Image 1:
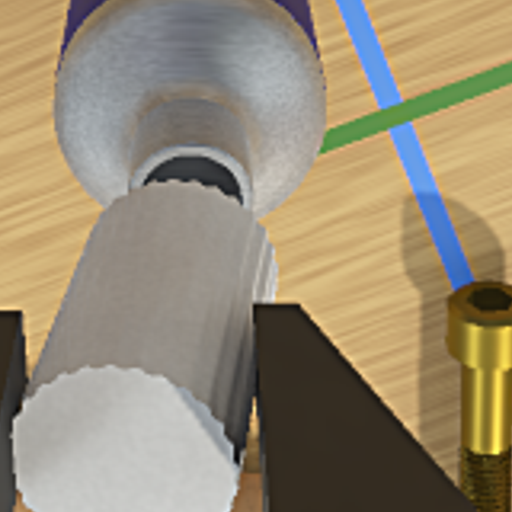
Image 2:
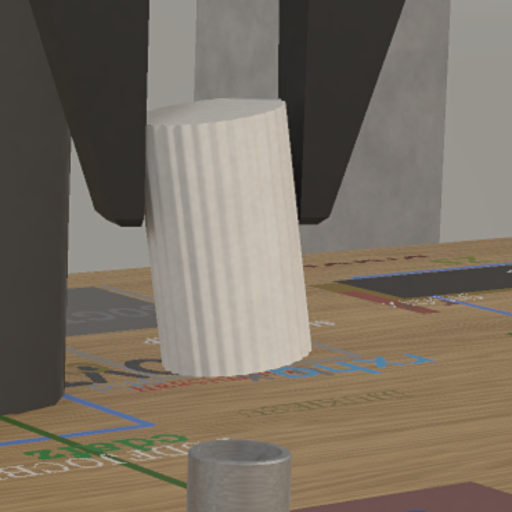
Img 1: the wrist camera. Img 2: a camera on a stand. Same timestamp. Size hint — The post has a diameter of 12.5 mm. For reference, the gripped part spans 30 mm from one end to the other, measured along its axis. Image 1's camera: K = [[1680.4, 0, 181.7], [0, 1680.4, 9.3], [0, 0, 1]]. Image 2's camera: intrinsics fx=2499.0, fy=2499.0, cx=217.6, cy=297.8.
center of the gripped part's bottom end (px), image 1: [181, 265]
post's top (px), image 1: [190, 201]
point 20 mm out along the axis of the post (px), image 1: [191, 307]
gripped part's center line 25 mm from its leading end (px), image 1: [132, 429]
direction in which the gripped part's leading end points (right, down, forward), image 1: [0.15, -0.37, 0.92]
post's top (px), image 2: [240, 451]
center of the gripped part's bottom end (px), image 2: [237, 356]
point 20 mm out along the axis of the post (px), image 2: [245, 286]
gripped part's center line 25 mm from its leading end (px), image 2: [213, 149]
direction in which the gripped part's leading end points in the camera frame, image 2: [0.11, 0.97, 0.23]
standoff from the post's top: 11.7 mm
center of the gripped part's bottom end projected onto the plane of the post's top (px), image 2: [233, 452]
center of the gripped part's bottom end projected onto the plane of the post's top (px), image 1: [181, 206]
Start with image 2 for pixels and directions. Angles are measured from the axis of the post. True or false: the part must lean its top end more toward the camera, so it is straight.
False
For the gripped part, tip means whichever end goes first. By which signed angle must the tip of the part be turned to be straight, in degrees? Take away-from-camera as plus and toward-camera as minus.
-4°
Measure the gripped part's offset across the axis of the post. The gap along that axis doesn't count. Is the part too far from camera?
No
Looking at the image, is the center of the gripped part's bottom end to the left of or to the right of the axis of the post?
left
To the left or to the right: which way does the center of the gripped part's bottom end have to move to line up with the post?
right
